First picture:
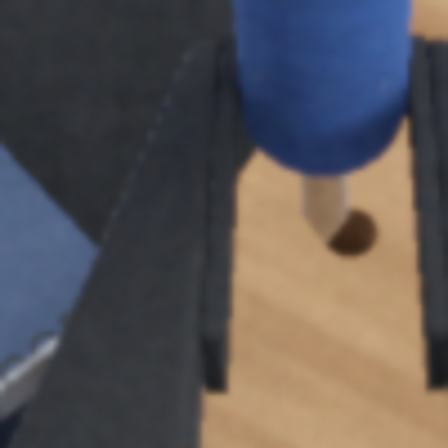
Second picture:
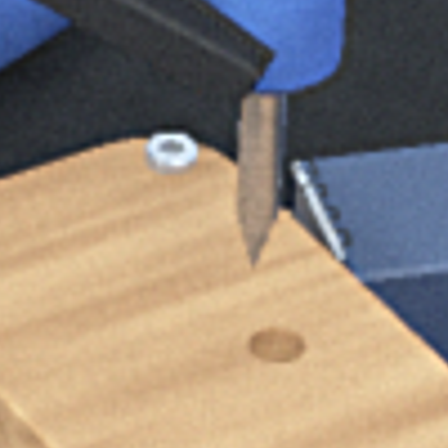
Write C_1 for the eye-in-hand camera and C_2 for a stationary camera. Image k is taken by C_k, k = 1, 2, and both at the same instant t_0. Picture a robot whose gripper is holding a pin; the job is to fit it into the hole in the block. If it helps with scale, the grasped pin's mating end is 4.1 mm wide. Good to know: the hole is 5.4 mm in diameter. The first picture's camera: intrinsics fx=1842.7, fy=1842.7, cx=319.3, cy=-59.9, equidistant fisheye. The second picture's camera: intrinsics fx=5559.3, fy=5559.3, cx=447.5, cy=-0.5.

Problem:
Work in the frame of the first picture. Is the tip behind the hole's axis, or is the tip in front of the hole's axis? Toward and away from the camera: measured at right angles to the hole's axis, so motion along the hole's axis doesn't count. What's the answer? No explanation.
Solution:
in front
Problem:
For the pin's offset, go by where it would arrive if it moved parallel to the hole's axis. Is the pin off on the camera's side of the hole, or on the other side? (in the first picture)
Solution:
the camera's side
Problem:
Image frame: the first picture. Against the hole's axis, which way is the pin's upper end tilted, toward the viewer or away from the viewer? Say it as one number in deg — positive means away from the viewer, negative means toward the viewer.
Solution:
0.0
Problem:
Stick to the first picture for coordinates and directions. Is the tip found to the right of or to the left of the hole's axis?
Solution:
left
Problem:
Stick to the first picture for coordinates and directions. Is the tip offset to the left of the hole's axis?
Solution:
yes
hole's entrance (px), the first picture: (350, 232)
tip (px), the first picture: (325, 240)
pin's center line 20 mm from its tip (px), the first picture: (324, 130)
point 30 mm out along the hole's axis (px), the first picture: (352, 65)
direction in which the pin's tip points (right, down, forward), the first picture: [0.01, 0.59, 0.81]
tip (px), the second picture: (253, 263)
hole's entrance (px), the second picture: (277, 345)
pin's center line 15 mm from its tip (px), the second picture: (262, 130)
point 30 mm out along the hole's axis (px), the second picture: (297, 77)
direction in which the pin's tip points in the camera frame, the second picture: [-0.08, 0.83, 0.56]
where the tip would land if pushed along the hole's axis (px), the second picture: (249, 319)
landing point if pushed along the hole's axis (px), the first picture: (325, 270)
